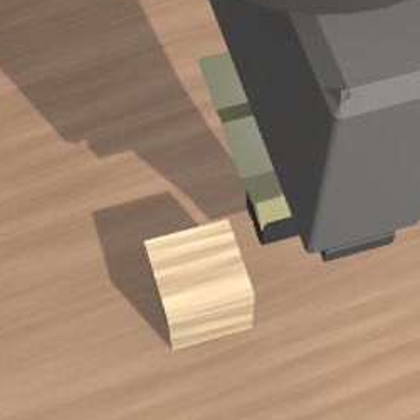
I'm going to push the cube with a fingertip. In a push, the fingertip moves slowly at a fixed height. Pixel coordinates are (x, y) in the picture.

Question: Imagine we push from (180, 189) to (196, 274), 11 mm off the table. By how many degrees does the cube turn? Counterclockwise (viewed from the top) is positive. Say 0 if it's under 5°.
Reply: 0
